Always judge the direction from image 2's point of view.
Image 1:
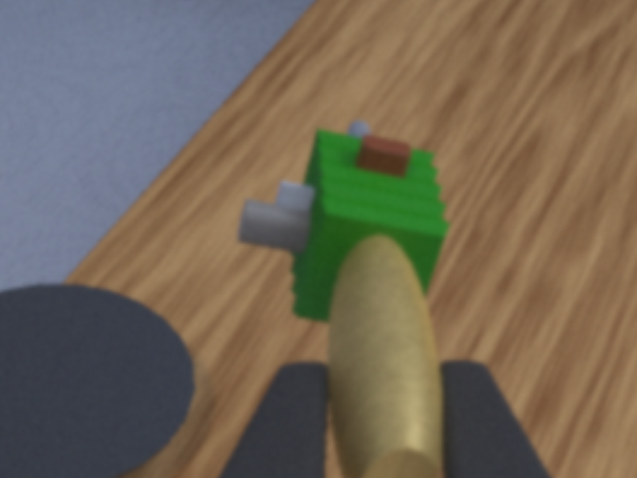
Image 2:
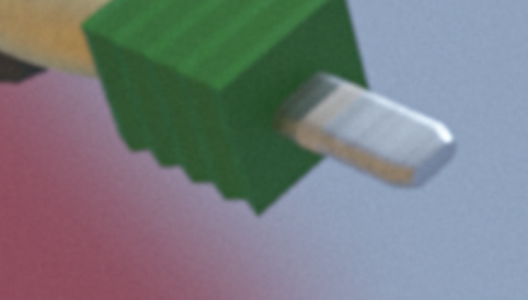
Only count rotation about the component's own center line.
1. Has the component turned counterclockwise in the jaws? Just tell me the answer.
Yes
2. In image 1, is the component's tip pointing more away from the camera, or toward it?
Away
